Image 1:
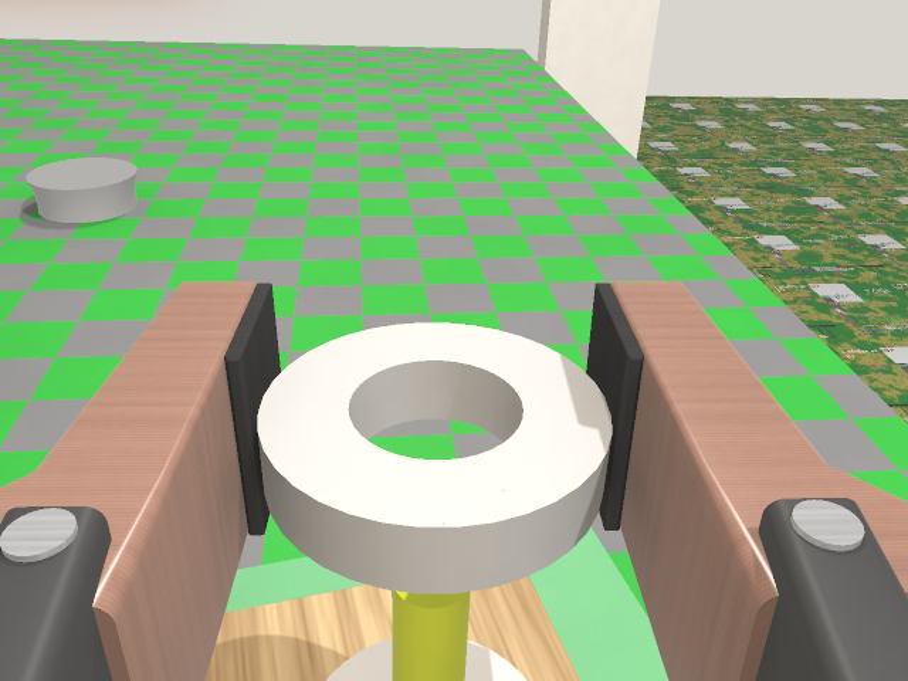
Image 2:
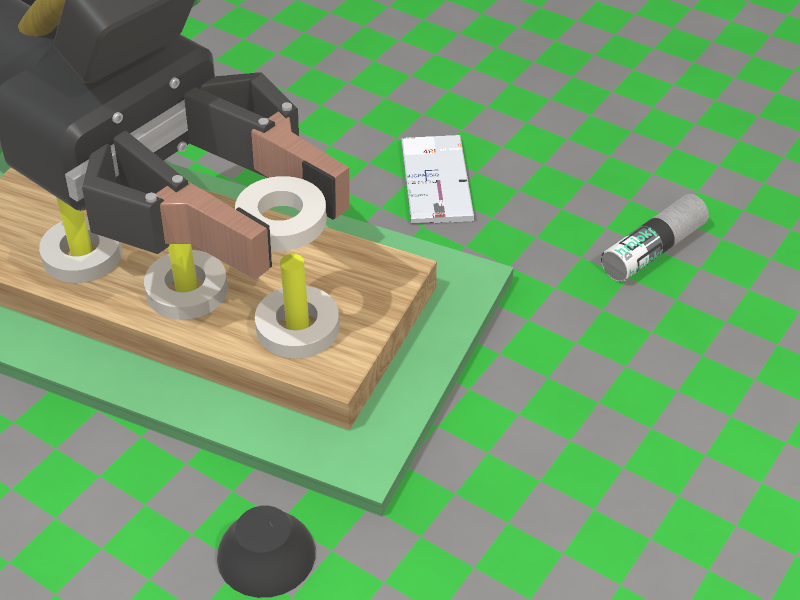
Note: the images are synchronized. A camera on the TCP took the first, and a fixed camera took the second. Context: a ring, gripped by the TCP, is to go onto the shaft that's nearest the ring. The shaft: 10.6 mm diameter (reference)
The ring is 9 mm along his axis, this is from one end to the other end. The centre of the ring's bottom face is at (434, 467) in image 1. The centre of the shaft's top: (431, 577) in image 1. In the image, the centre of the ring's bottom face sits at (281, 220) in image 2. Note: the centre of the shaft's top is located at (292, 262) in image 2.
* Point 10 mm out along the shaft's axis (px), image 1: (433, 520)
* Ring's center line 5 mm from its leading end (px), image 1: (435, 432)
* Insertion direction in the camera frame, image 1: [-0.04, 0.88, 0.48]
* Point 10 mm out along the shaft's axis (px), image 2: (290, 245)
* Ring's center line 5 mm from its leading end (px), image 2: (280, 211)
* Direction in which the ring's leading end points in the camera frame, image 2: [0.00, 0.70, 0.71]
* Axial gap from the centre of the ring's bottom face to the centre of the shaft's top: 22.1 mm
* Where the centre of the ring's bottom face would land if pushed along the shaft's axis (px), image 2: (285, 257)
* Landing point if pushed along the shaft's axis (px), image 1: (430, 602)

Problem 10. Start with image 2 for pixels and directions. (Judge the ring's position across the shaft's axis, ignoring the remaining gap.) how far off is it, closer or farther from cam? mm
farther, 3.2 mm

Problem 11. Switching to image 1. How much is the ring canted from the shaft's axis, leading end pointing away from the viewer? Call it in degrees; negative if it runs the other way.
0
